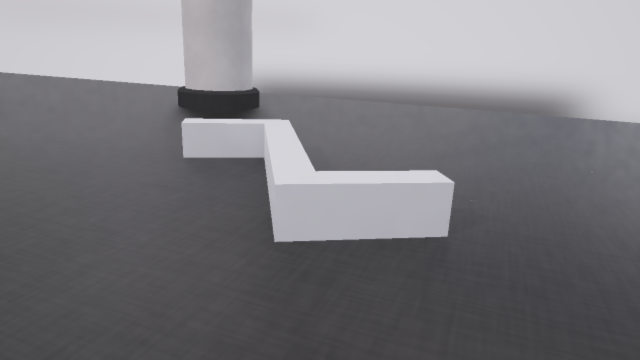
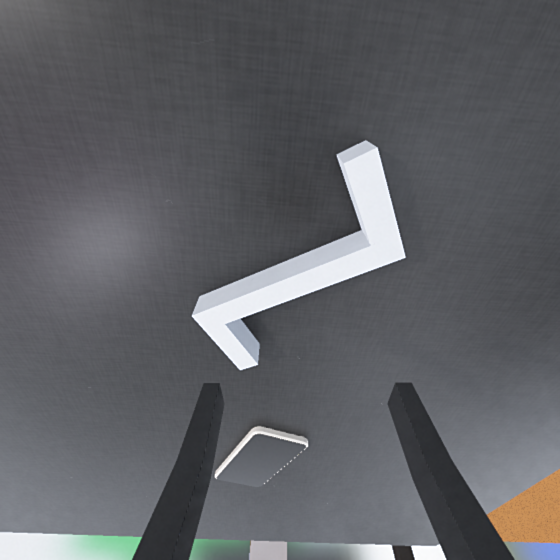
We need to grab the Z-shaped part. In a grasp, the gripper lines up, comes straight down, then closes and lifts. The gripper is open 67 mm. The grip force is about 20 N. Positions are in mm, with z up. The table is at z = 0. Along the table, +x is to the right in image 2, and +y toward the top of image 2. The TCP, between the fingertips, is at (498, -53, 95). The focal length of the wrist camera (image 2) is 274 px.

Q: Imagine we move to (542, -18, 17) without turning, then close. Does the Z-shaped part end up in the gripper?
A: Yes.

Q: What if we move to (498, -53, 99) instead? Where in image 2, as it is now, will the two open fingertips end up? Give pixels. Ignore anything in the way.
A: (220, 404) and (394, 404)

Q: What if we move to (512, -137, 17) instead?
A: (269, 366) and (352, 366)

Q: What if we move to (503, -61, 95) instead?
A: (236, 404) and (398, 404)

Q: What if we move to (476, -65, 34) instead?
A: (207, 313) and (318, 312)

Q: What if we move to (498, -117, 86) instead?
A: (238, 446) and (359, 446)

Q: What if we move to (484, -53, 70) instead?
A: (202, 345) and (344, 344)

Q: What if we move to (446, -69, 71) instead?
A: (132, 369) and (265, 369)

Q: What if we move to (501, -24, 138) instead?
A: (185, 500) and (506, 501)
